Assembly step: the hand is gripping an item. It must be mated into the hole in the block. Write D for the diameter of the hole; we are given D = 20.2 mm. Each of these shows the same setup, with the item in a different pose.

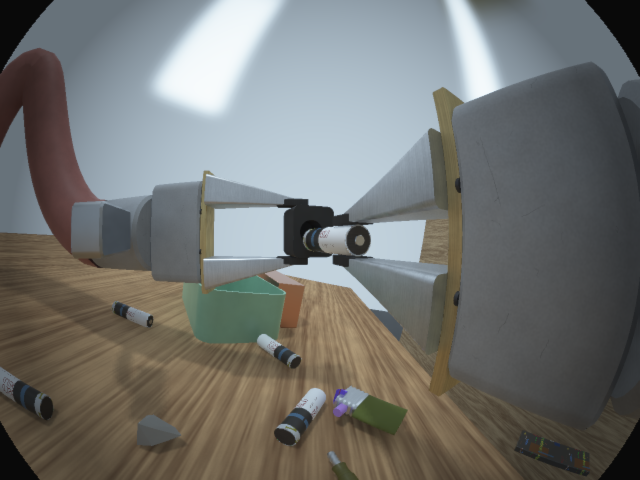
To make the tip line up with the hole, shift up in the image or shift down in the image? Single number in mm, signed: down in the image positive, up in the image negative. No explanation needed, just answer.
-7
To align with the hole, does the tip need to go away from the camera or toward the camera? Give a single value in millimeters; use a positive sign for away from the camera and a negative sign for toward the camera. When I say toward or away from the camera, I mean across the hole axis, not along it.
-1
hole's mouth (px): [311, 232]
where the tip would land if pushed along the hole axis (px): [313, 240]
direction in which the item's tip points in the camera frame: [-0.42, -0.03, 0.91]

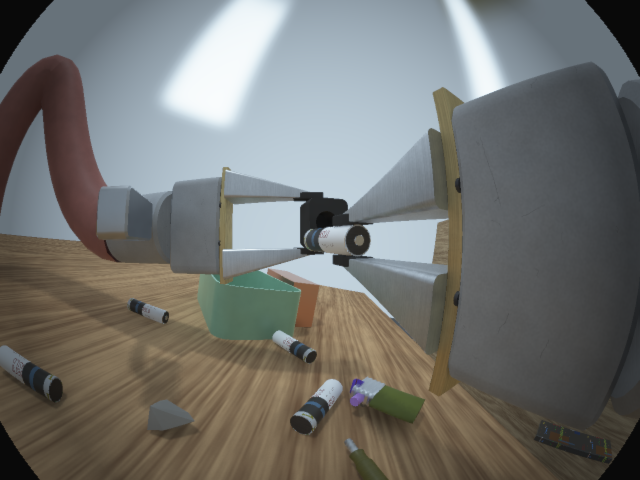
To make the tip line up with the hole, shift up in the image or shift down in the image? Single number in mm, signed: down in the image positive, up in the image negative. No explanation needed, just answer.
-12
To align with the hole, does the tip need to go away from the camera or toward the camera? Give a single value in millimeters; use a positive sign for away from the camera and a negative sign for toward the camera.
16
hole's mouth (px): [327, 222]
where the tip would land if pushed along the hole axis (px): [313, 240]
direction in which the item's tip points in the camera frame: [-0.40, -0.03, 0.91]
